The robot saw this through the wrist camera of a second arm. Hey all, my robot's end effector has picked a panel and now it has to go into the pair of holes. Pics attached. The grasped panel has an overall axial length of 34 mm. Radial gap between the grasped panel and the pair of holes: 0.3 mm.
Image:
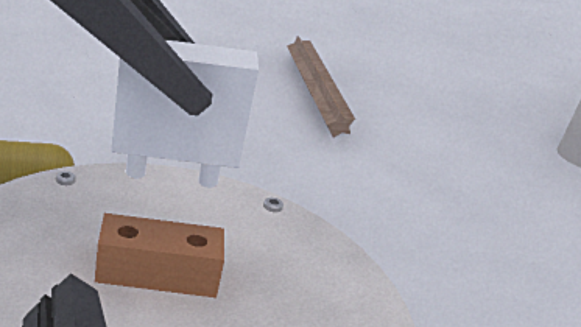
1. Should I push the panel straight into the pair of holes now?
Yes. It's lined up and straight, so push it straight in.

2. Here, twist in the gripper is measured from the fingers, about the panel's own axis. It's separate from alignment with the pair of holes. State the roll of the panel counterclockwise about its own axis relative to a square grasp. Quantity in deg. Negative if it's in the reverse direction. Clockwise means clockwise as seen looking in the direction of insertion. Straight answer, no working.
0

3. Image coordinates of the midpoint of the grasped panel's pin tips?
[171, 179]

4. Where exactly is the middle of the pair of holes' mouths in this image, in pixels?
[162, 235]

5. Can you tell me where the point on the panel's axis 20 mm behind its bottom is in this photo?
[182, 107]

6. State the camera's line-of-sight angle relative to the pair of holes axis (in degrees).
55

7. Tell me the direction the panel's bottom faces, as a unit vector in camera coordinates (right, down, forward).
[-0.10, 0.79, 0.60]

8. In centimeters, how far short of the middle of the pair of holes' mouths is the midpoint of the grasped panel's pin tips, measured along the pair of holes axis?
1.73 cm

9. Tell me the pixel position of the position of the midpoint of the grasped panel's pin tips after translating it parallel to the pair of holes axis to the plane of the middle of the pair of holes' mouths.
[163, 235]

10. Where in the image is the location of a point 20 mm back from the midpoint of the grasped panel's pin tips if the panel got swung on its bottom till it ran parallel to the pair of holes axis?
[182, 107]
